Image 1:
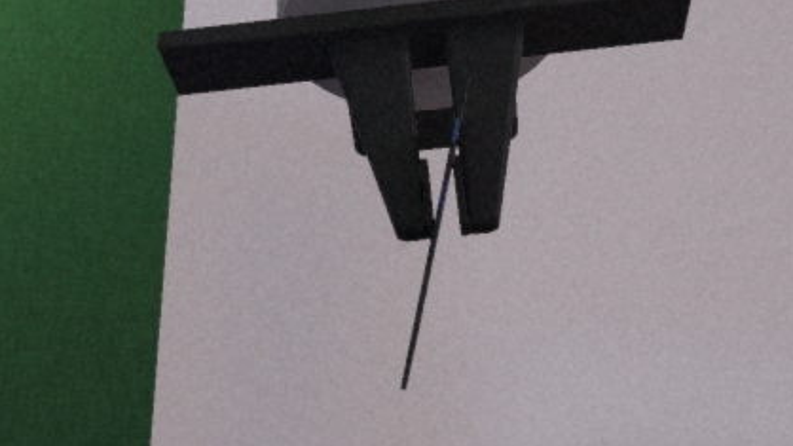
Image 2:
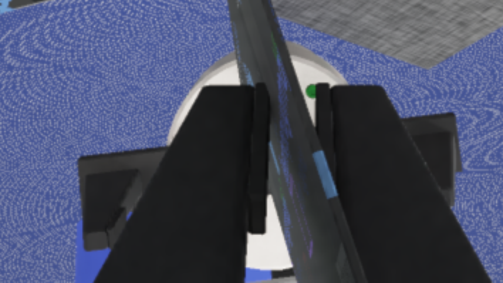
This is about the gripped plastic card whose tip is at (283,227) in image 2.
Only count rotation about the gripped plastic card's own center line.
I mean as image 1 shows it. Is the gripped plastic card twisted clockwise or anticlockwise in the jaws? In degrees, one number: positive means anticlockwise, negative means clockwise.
-18

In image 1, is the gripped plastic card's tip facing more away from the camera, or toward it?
toward

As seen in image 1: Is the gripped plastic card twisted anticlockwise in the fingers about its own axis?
no
